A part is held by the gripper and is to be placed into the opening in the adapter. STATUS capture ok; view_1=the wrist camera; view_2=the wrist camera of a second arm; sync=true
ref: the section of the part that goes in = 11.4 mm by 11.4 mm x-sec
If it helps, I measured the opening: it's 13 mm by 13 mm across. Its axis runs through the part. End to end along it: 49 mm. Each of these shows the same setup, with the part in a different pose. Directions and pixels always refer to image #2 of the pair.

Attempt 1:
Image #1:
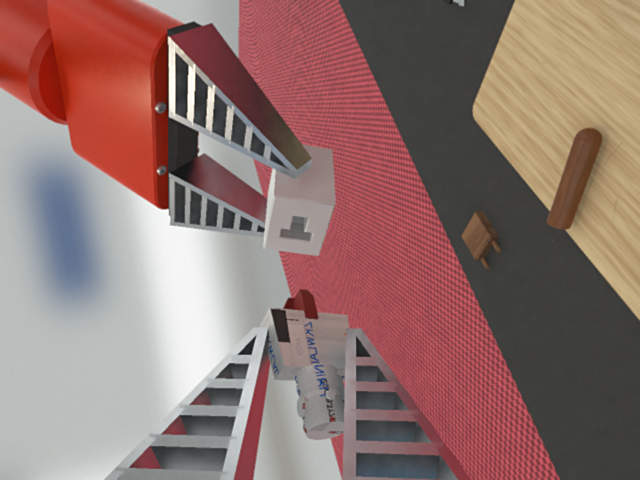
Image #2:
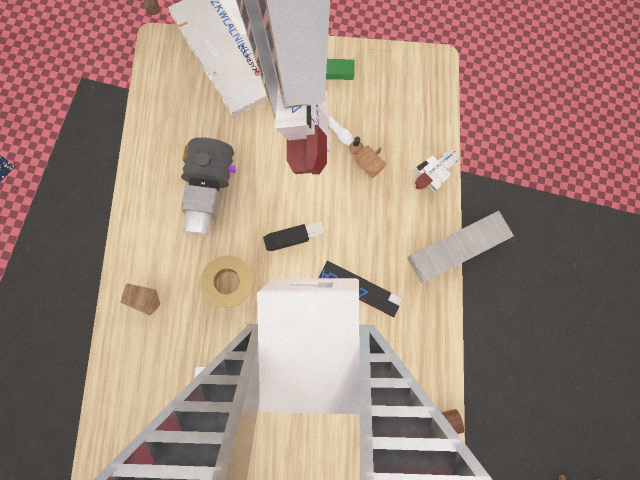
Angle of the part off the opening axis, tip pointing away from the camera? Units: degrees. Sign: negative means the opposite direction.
-10

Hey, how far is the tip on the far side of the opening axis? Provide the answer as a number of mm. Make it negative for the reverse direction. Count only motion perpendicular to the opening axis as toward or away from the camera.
1.0

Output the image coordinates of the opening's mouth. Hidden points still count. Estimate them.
[312, 284]

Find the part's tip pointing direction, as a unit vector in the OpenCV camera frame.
[0.00, 1.00, -0.10]

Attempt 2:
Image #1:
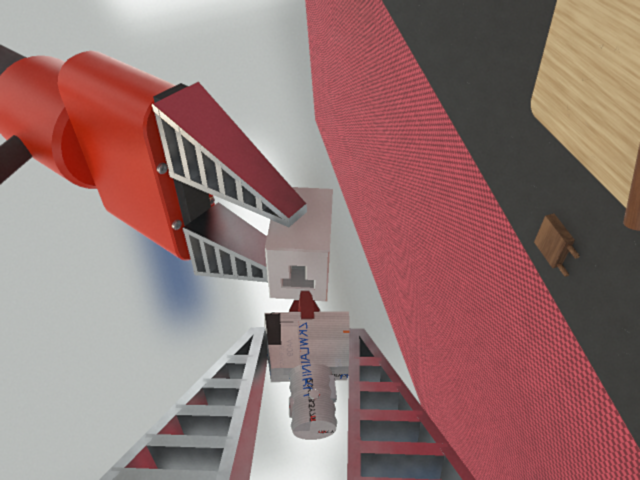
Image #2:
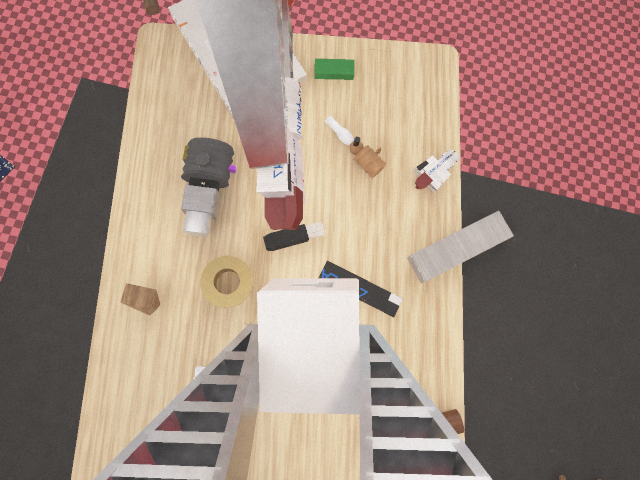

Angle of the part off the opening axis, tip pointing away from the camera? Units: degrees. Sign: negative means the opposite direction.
-8

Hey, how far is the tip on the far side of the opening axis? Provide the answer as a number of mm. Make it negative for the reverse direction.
5.2

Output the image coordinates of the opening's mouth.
[312, 284]

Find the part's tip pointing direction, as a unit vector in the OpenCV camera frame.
[0.01, 1.00, -0.06]

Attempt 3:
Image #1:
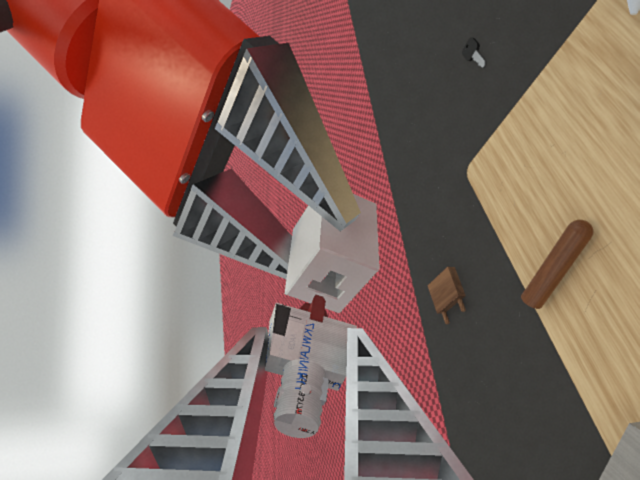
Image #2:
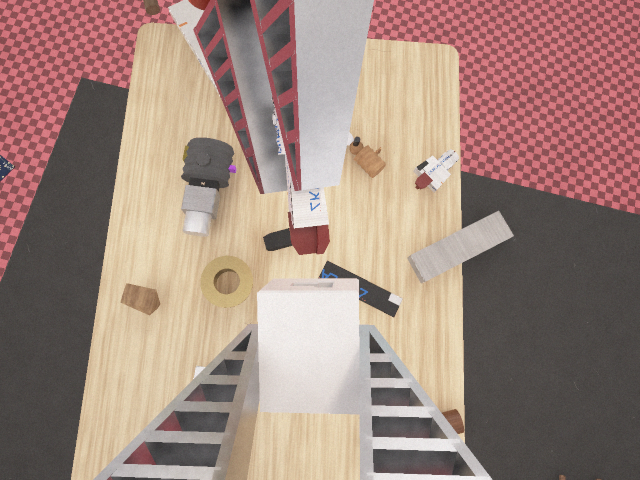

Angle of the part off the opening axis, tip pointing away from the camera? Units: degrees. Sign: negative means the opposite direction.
6

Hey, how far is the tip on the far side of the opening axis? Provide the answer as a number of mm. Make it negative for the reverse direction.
-5.0

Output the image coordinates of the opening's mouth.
[312, 284]

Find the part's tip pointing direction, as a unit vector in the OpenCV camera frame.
[0.10, 0.98, 0.18]

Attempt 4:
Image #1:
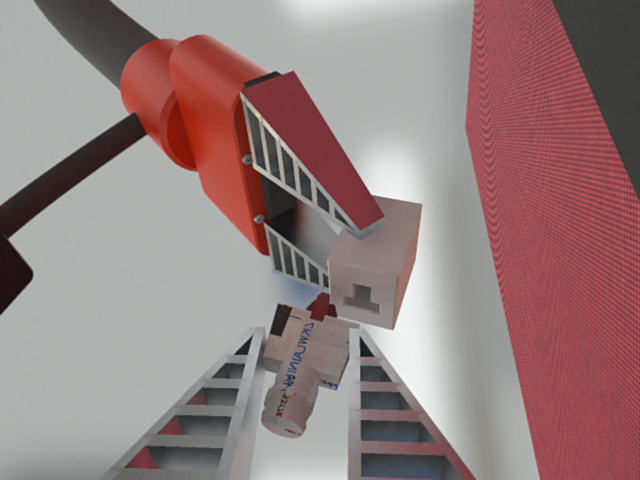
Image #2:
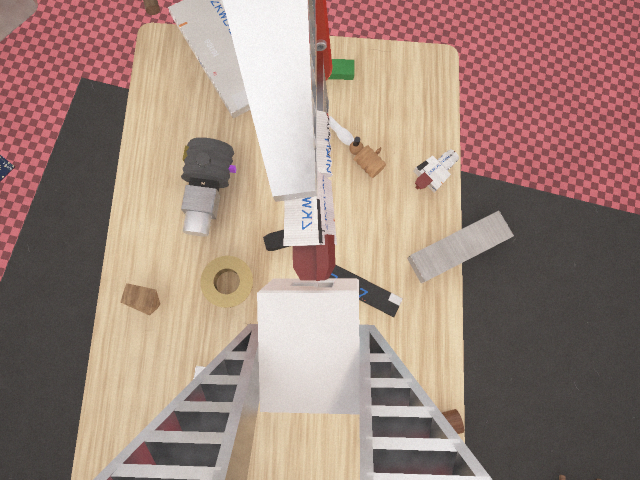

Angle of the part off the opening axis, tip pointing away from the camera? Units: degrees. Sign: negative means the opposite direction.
-5

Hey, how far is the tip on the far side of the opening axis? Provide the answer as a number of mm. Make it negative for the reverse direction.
-12.6

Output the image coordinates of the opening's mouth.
[312, 284]

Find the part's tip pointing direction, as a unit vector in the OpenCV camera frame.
[0.04, 1.00, -0.01]

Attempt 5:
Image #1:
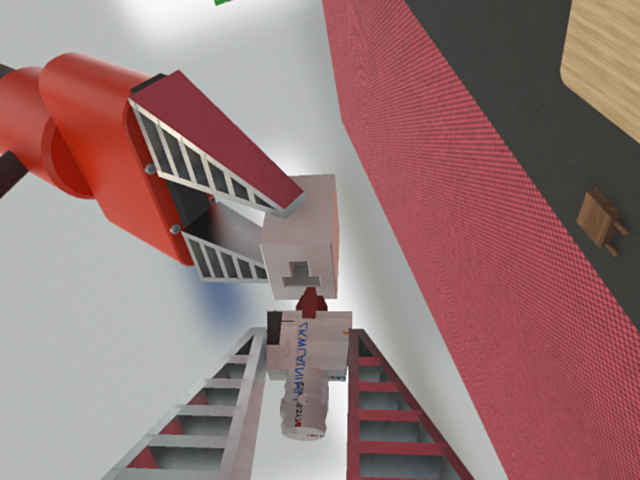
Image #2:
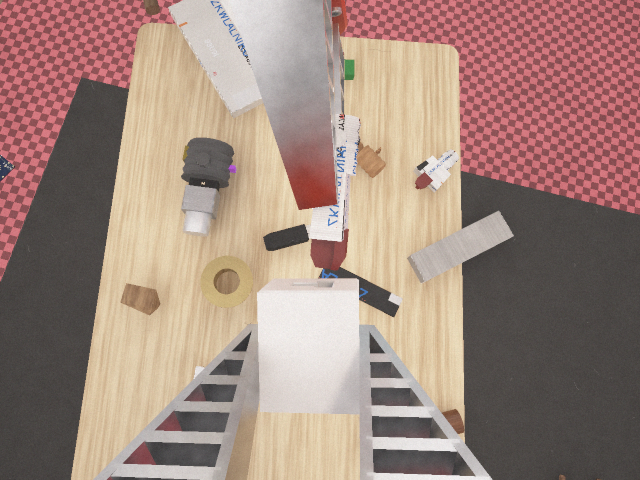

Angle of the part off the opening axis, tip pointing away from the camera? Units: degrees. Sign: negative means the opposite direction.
0

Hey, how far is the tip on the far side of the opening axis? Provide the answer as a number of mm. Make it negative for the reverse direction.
3.5

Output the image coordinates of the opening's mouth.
[312, 284]

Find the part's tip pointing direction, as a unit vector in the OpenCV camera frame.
[-0.09, 0.99, 0.09]
